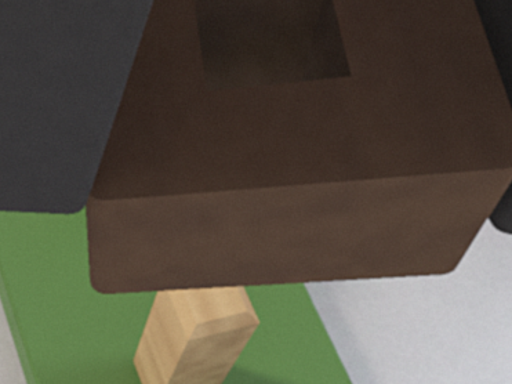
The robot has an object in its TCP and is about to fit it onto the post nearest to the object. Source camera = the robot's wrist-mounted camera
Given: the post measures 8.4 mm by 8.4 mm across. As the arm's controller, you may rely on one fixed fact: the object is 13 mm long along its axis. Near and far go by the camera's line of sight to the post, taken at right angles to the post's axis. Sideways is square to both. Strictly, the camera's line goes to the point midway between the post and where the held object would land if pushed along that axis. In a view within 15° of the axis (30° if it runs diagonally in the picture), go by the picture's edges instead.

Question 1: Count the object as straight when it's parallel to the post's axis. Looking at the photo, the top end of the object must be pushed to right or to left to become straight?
right
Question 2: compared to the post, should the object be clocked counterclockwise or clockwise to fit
counterclockwise
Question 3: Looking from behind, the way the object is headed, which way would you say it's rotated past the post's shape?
Clockwise.
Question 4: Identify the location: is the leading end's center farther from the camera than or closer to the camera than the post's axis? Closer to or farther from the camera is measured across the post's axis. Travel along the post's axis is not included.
Closer
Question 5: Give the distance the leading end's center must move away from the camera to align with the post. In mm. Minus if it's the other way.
4.0
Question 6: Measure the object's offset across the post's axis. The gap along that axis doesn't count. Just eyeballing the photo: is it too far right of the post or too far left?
It's too far left.
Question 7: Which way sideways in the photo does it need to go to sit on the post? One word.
right
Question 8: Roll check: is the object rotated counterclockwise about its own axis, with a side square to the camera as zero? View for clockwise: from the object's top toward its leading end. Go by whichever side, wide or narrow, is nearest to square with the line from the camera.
Yes
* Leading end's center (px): (245, 150)
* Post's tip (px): (212, 295)
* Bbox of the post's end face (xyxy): [178, 267, 247, 323]
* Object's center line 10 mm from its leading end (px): (262, 64)
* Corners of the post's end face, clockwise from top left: (178, 279), (227, 267), (247, 311), (196, 323)
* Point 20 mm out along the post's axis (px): (256, 202)
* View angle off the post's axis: 29°
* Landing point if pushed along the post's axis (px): (176, 314)
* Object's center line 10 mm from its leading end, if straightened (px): (278, 70)
